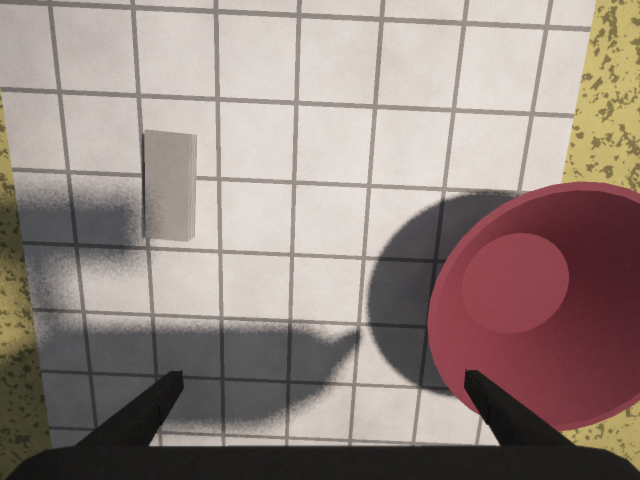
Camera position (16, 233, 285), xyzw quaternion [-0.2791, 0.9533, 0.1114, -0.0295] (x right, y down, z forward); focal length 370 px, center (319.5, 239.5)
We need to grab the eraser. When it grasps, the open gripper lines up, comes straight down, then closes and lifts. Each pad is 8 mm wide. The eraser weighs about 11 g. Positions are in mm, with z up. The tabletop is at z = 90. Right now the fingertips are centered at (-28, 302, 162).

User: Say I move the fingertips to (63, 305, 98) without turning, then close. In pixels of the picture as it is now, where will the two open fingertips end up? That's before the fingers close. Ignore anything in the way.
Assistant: (68, 224) and (272, 222)

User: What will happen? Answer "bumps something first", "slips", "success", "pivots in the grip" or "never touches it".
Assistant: success

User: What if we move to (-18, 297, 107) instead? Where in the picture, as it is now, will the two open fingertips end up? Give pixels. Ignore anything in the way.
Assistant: (210, 297) and (415, 296)

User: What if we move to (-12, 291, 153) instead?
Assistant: (168, 323) and (440, 322)

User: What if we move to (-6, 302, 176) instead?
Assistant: (107, 371) and (426, 371)

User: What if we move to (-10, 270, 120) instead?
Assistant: (214, 254) and (442, 252)
